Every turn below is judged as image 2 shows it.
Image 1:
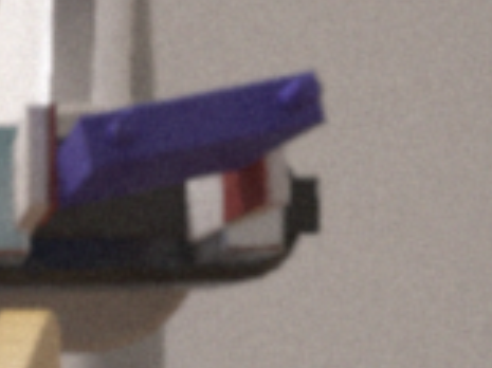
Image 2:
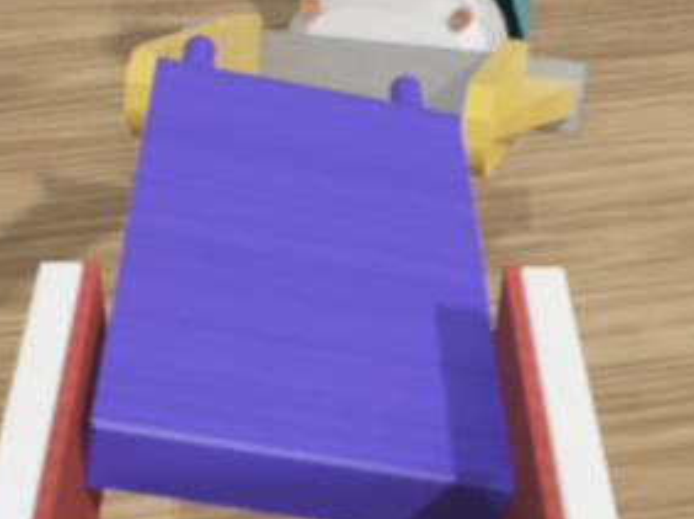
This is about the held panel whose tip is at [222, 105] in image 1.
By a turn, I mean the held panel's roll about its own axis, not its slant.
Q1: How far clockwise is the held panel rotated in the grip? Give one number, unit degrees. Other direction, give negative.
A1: 11.6
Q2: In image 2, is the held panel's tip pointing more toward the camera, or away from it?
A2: Away
